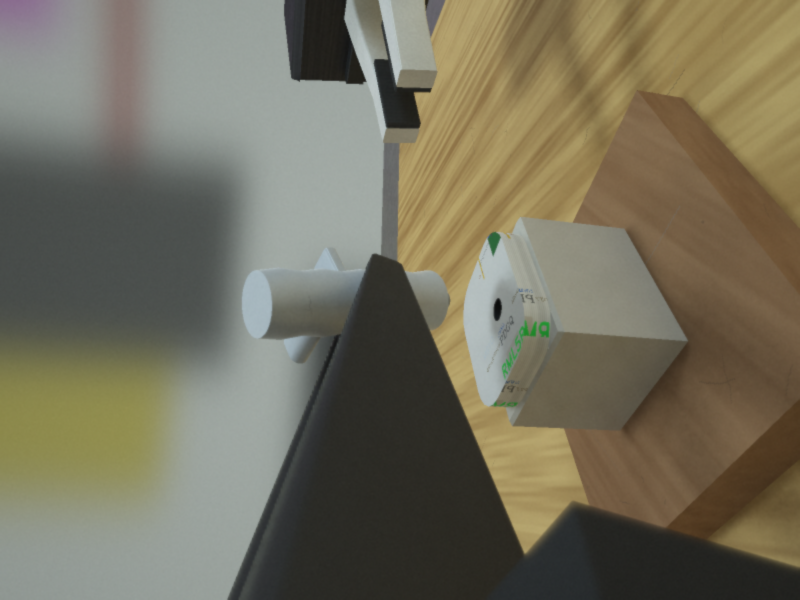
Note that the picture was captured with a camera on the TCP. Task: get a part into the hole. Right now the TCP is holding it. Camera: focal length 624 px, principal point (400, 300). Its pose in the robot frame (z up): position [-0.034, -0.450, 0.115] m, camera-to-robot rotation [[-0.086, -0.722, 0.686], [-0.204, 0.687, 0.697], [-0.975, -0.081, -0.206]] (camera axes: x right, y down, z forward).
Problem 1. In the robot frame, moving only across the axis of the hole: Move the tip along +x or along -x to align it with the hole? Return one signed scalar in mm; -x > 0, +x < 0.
2
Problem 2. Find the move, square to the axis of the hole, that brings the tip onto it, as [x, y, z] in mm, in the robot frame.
[-2.4, -0.6, 0.0]
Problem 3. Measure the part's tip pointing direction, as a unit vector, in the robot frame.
[0.37, 0.26, -0.89]
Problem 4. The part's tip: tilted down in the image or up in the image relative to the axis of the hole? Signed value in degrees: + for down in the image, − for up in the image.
-5
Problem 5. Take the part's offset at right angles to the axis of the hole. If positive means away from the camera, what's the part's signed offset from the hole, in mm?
+2 mm
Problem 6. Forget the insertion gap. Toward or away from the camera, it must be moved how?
Toward the camera
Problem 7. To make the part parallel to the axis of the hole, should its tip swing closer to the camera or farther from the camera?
closer
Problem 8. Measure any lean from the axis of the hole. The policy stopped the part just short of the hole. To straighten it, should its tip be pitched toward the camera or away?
Its tip should be pitched toward the camera.
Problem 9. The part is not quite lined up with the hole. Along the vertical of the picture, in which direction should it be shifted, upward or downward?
Downward
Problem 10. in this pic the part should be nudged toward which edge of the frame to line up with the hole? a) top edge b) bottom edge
b
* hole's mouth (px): (497, 309)
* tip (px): (443, 300)
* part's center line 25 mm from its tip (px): (365, 301)
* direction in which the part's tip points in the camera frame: [0.78, -0.02, 0.62]
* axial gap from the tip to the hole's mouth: 14 mm
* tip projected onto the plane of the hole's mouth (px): (495, 304)
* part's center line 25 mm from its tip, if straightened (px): (348, 292)
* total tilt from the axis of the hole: 27 degrees
